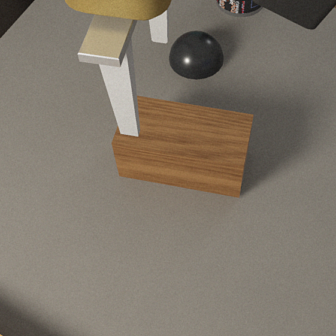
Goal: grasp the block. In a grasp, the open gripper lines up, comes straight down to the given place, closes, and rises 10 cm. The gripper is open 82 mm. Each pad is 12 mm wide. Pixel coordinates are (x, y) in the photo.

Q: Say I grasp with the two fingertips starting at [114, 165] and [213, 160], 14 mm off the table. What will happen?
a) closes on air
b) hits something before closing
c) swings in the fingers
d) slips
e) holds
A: b
